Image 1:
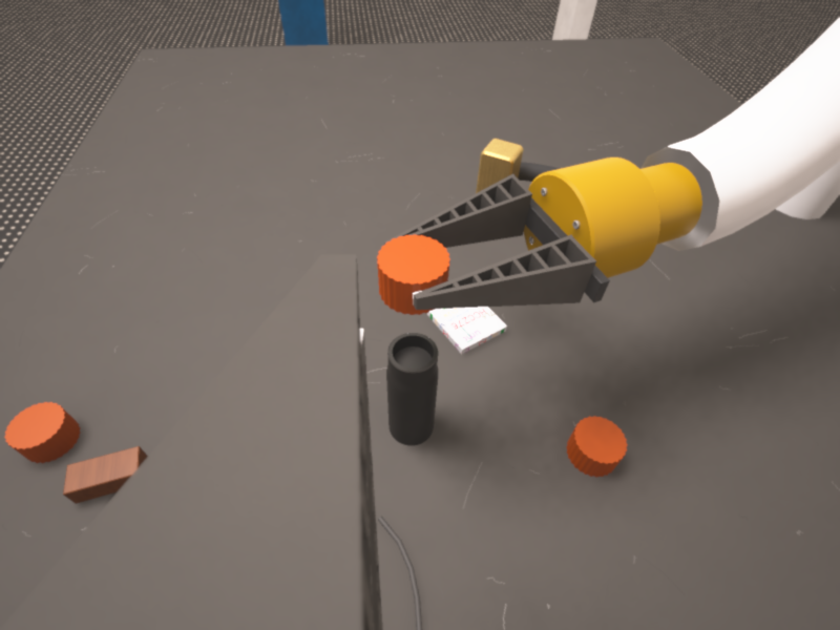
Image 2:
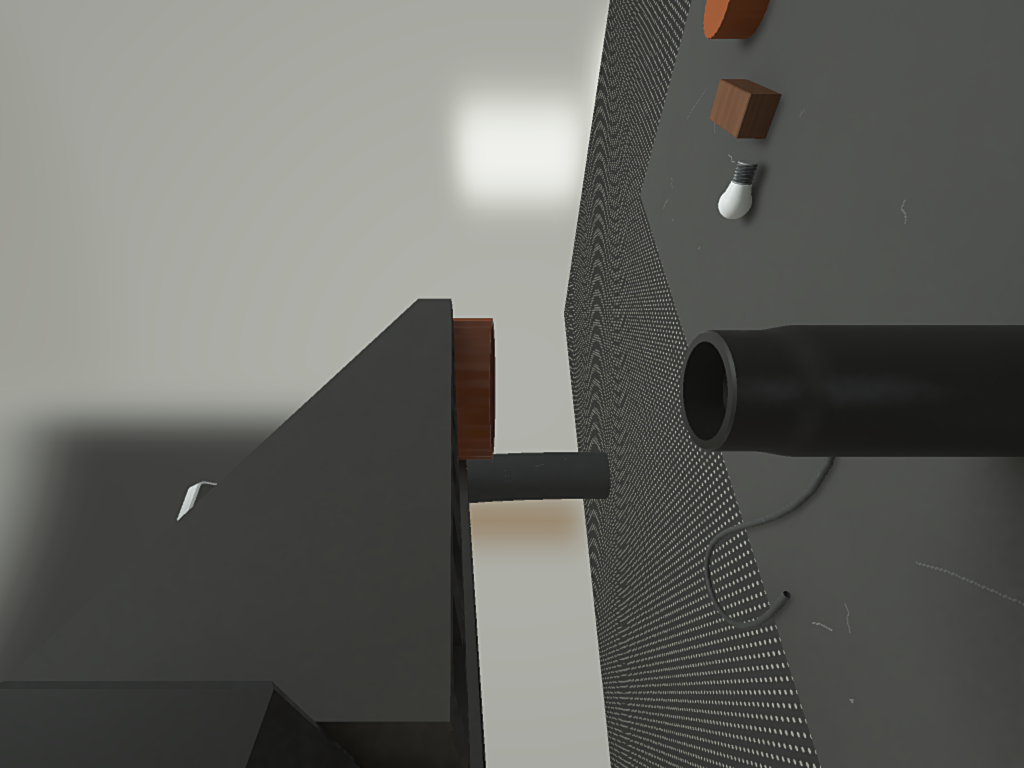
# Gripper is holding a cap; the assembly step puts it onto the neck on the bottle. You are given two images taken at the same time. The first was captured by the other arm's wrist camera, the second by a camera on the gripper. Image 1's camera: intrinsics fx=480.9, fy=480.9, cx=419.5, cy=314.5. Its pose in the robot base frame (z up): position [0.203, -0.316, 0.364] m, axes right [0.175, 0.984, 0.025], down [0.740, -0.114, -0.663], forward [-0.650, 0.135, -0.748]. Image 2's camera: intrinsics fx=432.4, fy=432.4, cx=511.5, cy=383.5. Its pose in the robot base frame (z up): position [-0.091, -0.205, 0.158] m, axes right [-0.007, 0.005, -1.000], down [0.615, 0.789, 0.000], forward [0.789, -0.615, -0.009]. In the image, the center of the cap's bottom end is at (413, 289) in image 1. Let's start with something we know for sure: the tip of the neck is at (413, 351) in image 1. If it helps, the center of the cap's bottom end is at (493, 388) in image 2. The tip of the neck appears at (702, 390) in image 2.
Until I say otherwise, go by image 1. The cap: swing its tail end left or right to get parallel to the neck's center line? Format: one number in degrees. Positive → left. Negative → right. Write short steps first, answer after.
Leading end at (413, 289)
20 mm back along its center line: (413, 264)
If it were straight, that would be at (413, 264)
The difference has a component of 0.1 px left
At about 1.79 px/mm, that's 0.1 / 1.79 = 0.1 mm
Its tail end leans asin(0.1 / 20) = 0° that way
Answer: 0
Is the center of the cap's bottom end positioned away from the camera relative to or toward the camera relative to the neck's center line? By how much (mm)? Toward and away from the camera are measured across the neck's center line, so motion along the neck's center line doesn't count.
toward, 0.1 mm
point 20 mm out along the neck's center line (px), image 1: (413, 332)
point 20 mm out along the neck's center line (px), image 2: (633, 390)
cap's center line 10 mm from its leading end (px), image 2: (458, 388)
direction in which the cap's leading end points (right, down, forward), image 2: [1.00, 0.00, 0.00]
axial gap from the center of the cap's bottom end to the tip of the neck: 60.4 mm
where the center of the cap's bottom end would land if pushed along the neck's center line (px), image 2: (702, 388)
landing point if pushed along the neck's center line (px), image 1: (411, 351)
